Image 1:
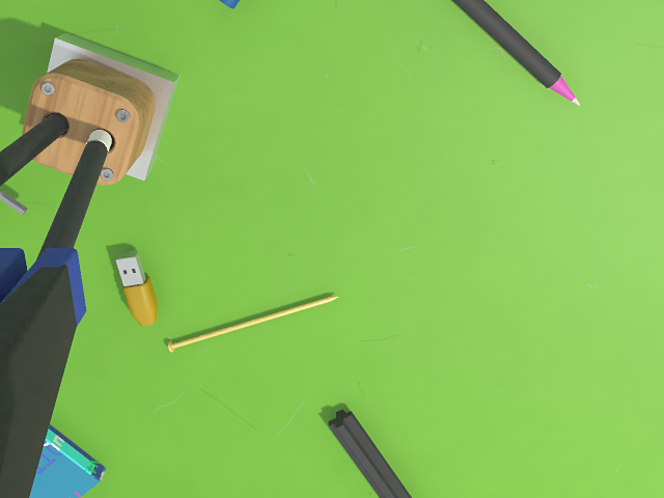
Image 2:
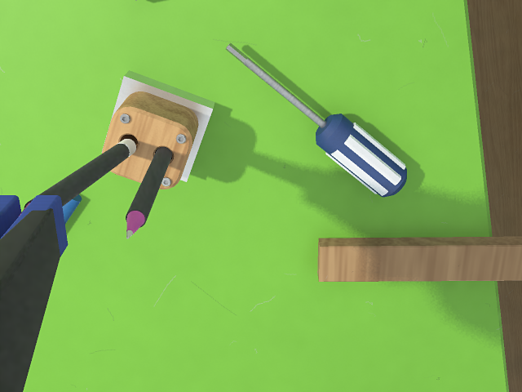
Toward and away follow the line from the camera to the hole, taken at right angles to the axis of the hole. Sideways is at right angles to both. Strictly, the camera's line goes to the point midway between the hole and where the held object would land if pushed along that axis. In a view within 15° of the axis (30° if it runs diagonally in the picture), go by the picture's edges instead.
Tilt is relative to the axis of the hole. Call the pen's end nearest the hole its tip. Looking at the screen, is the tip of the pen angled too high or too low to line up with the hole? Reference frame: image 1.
Too high

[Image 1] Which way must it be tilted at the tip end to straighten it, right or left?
right

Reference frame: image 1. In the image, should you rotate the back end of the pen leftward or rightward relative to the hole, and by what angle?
Leftward, 6°

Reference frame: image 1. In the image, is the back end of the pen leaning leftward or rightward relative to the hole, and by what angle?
Rightward, 6°

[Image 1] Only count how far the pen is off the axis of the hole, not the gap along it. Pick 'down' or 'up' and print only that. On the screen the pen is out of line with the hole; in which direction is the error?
up

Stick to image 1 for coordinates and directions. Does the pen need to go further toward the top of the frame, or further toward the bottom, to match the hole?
Further toward the bottom
